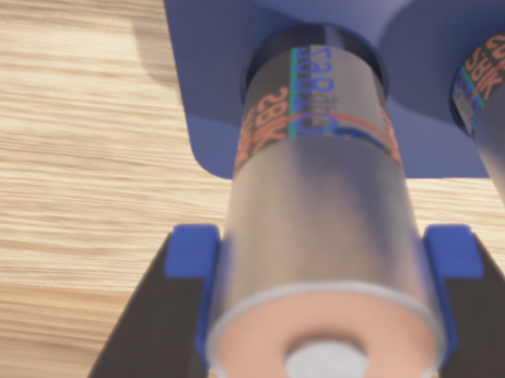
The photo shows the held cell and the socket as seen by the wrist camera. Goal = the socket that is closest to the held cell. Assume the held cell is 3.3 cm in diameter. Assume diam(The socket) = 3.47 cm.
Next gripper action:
It's lined up and straight, so push it straight in.
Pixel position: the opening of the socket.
(314, 91)
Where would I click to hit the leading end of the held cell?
(314, 106)
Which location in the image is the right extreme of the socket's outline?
(383, 87)
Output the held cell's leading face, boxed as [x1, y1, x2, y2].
[246, 45, 383, 157]
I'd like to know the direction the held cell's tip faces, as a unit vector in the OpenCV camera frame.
[0.00, -0.58, 0.81]
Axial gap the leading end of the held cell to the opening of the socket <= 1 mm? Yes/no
no
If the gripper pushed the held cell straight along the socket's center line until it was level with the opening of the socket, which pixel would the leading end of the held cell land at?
(314, 92)
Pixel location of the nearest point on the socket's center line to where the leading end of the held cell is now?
(314, 104)
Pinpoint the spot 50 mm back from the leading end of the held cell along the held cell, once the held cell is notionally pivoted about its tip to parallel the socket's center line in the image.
(322, 287)
